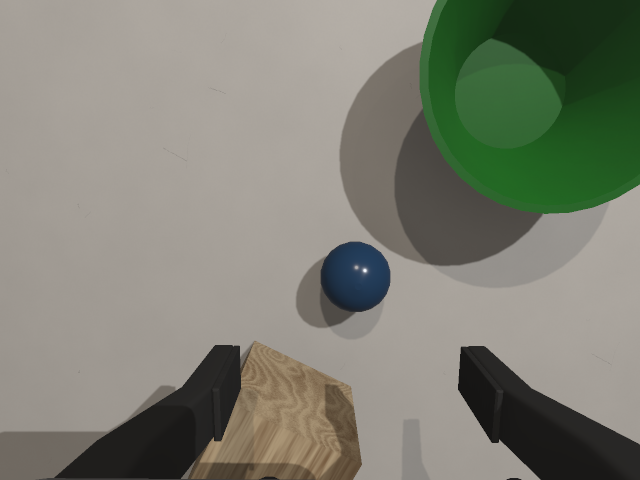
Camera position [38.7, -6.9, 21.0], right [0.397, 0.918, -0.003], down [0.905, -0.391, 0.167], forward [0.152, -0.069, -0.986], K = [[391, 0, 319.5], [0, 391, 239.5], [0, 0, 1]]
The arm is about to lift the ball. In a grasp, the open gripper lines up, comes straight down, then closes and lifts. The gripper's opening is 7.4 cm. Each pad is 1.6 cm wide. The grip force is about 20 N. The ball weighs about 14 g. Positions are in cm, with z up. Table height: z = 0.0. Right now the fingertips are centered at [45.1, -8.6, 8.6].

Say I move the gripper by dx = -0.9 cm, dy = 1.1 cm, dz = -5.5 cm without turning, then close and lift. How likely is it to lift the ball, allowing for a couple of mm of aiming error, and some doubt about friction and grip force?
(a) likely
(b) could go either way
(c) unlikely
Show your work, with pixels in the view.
Open fingertips: [278, 284] and [434, 285]
Their height above the table: 3.1 cm
Way in: clear.
The fingers overlap it by 0.5 cm from their tips.
They meet a corner or a slope.
That's too steep for friction to hold.
Answer: c

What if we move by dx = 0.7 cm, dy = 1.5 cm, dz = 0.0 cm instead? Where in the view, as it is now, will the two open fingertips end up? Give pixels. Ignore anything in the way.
[289, 368] and [507, 369]

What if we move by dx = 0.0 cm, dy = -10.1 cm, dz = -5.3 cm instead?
[77, 388] and [227, 389]

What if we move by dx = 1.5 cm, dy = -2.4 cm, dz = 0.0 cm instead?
[196, 430] and [408, 431]

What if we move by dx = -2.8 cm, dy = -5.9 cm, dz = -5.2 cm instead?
[125, 306] and [282, 307]

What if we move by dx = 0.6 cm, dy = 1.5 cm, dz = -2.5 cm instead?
[292, 335] and [476, 336]

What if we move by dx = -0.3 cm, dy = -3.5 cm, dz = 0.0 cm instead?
[145, 395] and [360, 396]

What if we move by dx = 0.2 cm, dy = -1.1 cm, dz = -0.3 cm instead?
[217, 377] and [428, 378]
